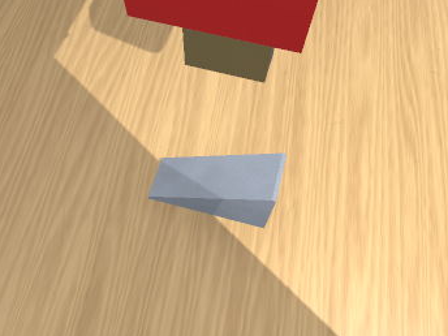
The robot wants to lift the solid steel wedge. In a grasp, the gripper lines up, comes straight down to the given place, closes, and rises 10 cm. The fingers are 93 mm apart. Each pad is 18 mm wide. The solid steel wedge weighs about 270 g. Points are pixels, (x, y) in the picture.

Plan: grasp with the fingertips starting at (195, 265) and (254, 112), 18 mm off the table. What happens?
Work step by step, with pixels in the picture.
Way in: clear.
The fingers overlap it by 13 mm from their tips.
Width at the pads: 26 mm
Once gripped, the pads press on it head-on.
Weight: about 270 g
Center of mass: (228, 187), 1 mm horizontally from the middle of where it's gripped
The pads can hold that.
Answer: It's held firmly, and lifts cleanly.
